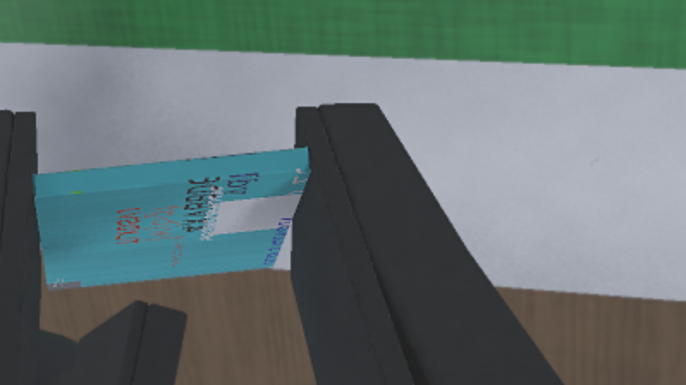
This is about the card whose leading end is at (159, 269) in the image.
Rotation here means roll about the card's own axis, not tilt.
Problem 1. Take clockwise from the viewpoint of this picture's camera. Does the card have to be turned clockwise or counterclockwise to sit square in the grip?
Clockwise
